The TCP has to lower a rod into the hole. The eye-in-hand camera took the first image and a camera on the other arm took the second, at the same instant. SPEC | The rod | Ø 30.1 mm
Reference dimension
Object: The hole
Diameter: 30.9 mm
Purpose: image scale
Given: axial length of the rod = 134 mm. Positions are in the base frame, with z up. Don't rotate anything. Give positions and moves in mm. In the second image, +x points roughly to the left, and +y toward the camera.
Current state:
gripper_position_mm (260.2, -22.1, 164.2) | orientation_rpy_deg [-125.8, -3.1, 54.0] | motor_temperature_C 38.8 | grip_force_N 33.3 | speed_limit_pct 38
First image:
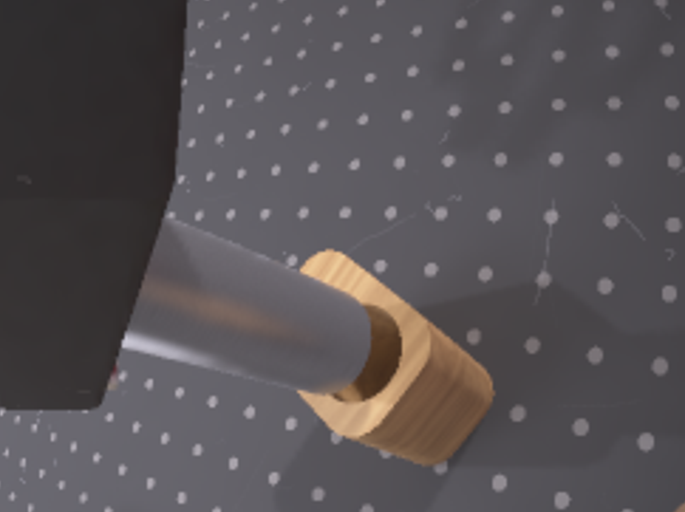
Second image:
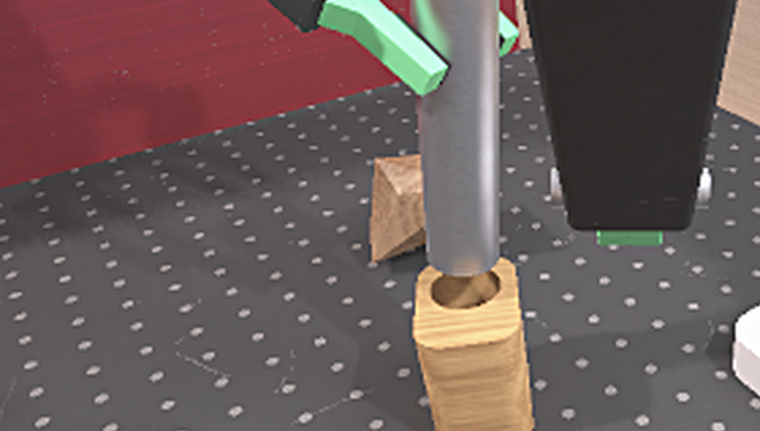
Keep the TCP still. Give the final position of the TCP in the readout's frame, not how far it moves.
(260.2, -22.1, 164.2)
